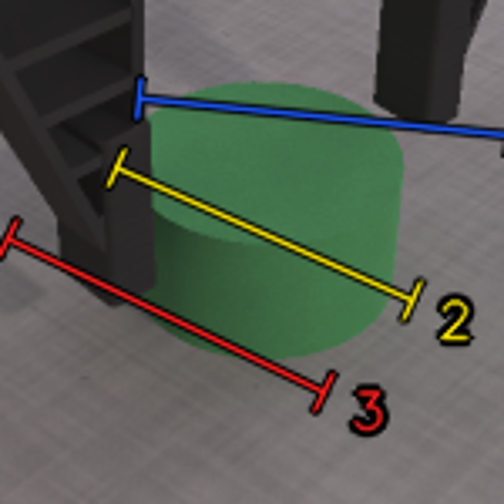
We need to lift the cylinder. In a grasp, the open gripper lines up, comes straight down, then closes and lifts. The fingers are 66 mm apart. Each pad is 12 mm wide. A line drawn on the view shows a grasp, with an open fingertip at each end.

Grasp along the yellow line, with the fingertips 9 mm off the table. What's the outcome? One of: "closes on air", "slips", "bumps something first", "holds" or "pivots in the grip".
holds
